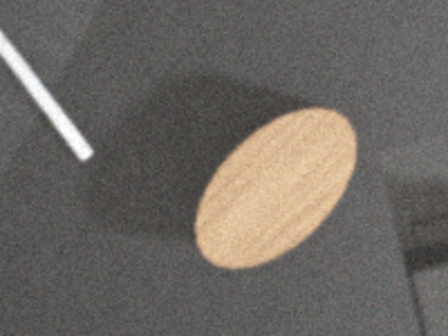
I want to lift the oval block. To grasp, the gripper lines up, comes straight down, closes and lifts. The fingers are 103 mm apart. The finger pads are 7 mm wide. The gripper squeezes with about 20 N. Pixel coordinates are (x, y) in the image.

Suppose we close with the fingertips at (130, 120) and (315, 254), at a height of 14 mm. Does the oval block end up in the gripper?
Yes.
